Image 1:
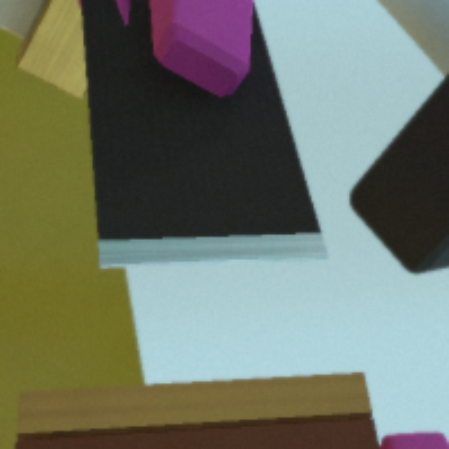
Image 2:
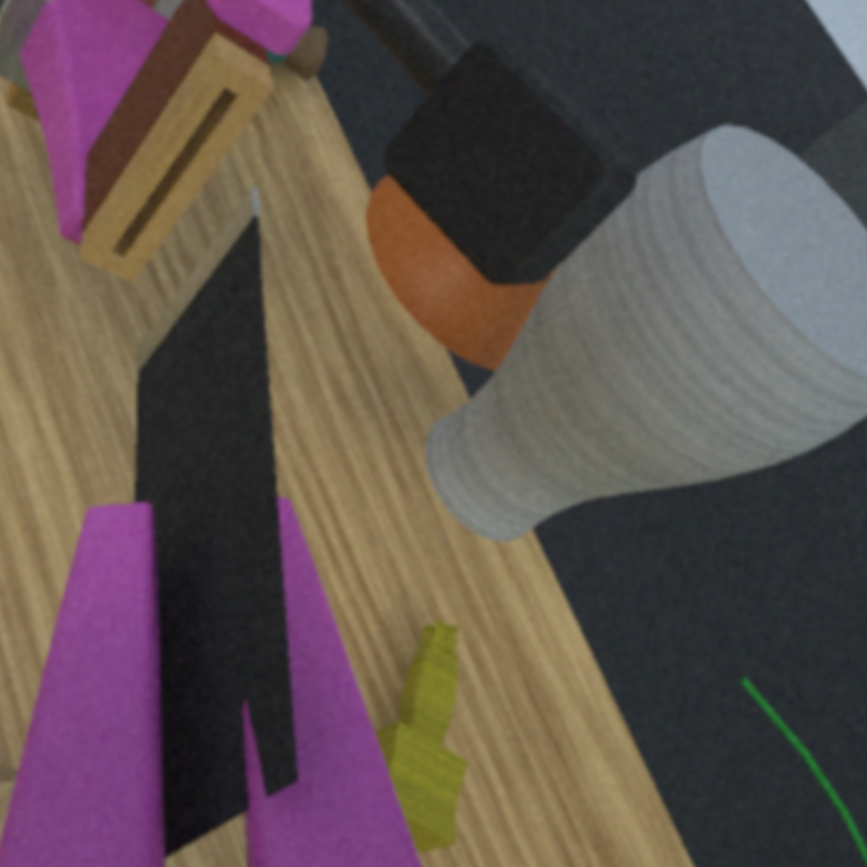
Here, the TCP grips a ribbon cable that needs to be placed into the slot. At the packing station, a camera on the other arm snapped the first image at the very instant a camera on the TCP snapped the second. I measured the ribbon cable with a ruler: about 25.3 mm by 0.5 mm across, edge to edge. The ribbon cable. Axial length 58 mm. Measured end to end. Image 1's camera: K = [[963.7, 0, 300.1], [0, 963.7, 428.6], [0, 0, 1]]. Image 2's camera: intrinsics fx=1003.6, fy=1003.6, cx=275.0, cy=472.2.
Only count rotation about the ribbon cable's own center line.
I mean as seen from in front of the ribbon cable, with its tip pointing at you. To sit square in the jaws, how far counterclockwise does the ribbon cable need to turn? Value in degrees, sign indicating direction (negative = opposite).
-30

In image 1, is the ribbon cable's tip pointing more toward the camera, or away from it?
Toward

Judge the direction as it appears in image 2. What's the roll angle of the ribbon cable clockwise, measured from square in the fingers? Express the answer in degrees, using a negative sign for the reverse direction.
30
